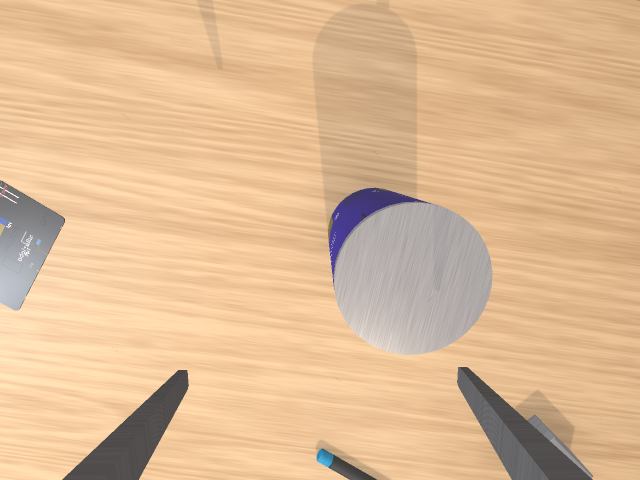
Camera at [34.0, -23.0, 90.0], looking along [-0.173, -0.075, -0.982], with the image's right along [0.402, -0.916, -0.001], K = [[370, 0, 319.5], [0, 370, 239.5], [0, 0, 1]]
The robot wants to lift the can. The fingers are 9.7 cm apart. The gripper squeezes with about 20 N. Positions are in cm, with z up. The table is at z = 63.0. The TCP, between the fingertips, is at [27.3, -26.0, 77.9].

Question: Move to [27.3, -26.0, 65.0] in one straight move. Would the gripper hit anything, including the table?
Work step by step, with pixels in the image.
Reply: Path of the gripper's tip: [322, 376] to [321, 275]
Height above the table: 14.9 cm to 2.0 cm
After 2.7 cm, a finger hits the can at [435, 334].
Answer: Yes
